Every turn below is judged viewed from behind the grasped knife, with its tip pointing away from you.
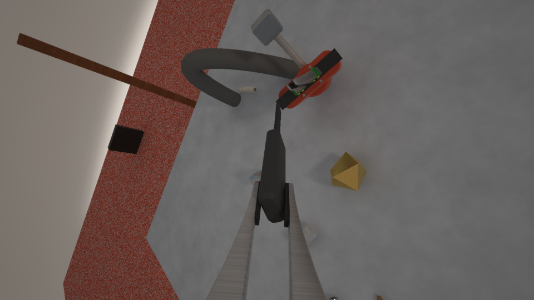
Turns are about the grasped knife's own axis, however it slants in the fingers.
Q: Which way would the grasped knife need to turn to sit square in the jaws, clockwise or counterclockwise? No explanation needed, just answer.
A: Clockwise
